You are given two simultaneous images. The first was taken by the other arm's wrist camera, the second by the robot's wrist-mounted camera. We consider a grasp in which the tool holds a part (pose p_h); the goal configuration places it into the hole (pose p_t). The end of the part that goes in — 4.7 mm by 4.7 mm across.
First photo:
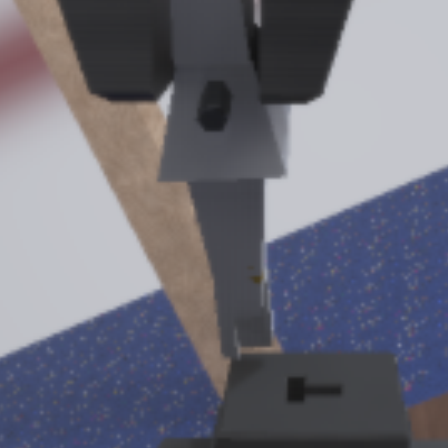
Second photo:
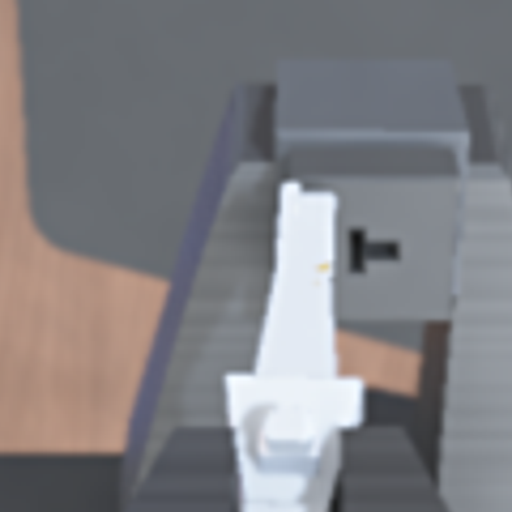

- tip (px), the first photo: [248, 341]
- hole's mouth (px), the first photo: [313, 388]
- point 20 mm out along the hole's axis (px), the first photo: [316, 173]
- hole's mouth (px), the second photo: [373, 251]
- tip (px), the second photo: [308, 199]
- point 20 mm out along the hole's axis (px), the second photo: [386, 387]
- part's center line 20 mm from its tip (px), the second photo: [296, 388]
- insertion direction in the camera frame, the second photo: [-0.03, -0.38, 0.93]
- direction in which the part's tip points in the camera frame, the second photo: [0.03, -0.66, 0.75]
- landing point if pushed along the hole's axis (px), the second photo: [308, 191]
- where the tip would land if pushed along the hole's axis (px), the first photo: [248, 356]
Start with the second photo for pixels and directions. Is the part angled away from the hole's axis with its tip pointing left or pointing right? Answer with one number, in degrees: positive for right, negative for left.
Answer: 4
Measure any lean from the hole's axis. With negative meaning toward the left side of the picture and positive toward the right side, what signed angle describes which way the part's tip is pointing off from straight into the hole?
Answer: +4°
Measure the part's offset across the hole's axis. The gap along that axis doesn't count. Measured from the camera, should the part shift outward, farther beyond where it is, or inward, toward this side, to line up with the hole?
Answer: Outward
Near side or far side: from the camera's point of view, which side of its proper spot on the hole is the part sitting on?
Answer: Near side
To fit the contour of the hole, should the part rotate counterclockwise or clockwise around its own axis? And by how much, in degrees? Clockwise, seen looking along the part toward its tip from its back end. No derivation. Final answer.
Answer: 0°
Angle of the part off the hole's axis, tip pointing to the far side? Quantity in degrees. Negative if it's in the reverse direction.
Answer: -19
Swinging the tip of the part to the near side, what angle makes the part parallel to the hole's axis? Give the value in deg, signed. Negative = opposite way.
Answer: -19
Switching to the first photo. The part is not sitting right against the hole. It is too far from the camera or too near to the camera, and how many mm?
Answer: Too far from the camera, by 6.9 mm.
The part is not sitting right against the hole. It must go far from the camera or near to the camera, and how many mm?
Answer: Near to the camera, by 6.9 mm.
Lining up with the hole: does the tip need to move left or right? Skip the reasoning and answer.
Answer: right
